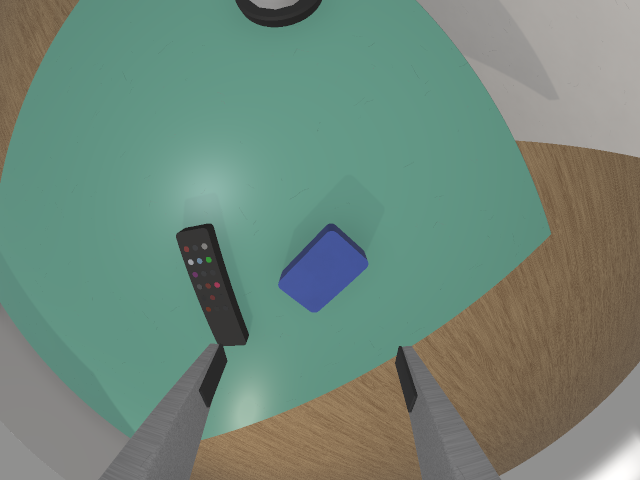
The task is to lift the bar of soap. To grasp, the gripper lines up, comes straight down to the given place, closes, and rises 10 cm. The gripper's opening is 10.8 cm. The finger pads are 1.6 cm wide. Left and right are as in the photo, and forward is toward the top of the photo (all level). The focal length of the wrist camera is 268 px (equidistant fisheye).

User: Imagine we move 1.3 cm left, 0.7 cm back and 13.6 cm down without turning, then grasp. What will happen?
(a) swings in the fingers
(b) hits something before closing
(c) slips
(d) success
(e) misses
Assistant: b

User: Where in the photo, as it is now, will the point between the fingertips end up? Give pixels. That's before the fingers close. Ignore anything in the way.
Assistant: (303, 269)

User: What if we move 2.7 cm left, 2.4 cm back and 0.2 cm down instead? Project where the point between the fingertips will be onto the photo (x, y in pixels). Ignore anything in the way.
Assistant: (270, 376)

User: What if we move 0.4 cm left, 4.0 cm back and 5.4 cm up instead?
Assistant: (299, 463)
